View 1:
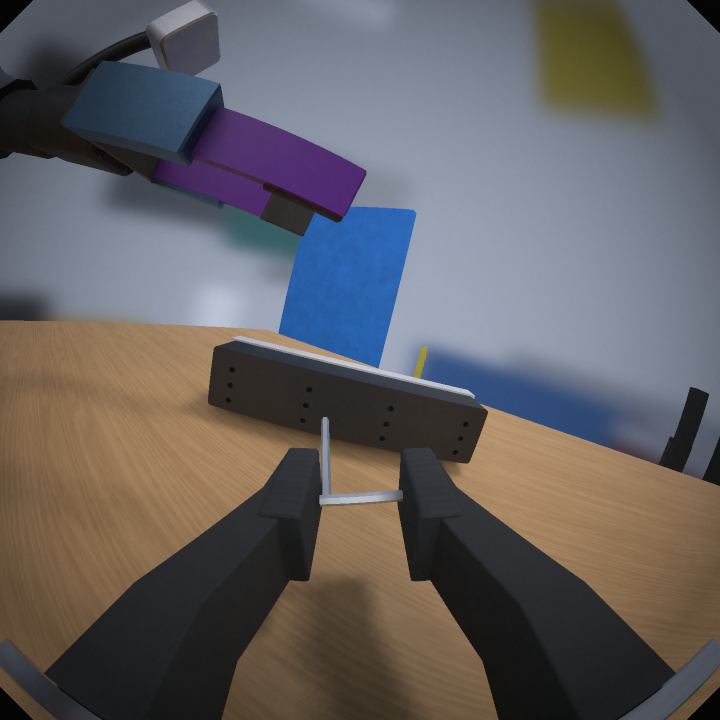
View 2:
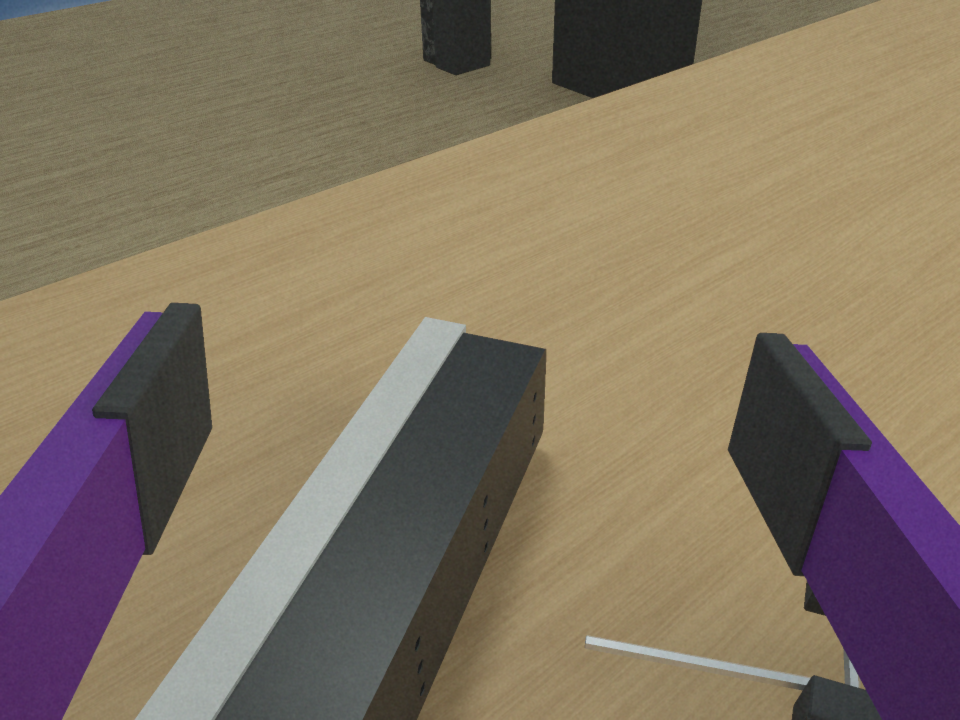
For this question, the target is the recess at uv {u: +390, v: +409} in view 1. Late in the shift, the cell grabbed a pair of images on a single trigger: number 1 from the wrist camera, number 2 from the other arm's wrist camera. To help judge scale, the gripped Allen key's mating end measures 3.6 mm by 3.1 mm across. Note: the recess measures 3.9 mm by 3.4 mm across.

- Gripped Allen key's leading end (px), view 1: (325, 420)
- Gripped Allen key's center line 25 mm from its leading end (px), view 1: (325, 442)
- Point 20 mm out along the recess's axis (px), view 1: (394, 420)
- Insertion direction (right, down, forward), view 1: [0.00, -0.17, 0.99]
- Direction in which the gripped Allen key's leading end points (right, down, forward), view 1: [-0.11, -0.18, 0.98]
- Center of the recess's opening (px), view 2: (485, 501)
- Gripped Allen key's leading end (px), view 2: (585, 641)
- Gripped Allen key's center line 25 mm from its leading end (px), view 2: (683, 660)
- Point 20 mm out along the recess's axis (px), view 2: (548, 517)
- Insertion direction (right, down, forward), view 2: [-0.94, -0.19, 0.28]
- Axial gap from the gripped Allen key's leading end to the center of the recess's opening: 40.8 mm
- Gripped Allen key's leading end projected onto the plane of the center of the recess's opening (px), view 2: (439, 598)
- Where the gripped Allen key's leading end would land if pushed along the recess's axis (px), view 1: (332, 396)

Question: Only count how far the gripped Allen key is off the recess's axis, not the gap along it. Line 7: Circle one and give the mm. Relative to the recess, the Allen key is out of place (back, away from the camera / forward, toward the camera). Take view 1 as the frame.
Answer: Forward, toward the camera, 9.2 mm

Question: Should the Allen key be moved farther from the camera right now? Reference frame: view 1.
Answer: Yes

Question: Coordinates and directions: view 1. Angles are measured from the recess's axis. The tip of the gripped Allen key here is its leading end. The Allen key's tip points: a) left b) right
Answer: a

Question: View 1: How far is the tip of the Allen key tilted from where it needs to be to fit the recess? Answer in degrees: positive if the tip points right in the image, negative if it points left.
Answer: -6°

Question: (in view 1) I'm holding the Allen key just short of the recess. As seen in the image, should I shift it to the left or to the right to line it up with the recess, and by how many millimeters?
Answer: To the right, 36.2 mm

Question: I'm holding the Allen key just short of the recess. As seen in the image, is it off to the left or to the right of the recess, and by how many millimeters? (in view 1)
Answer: To the left, 36.2 mm

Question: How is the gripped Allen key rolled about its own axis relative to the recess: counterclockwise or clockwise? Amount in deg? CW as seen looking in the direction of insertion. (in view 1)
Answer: Unclear from this view: somewhere between 18° clockwise and 22° counterclockwise. A closer look or another angle would help.

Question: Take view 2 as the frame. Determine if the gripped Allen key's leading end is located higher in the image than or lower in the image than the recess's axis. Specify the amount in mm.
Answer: 29.9 mm lower

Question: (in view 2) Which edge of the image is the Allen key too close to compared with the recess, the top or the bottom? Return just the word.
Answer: bottom
